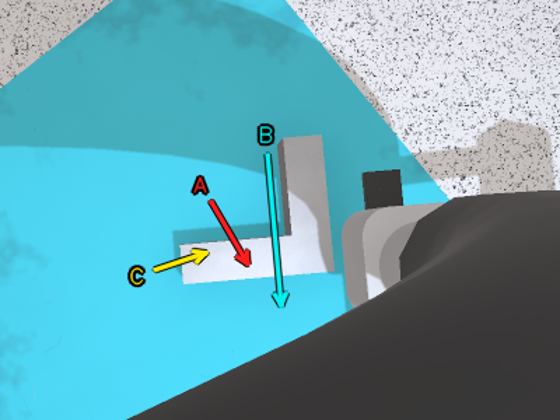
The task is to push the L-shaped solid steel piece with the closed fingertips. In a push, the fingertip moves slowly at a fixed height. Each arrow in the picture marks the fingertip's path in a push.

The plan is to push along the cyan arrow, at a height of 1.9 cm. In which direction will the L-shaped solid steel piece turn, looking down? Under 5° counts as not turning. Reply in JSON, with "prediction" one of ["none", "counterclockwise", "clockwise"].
{"prediction": "none"}
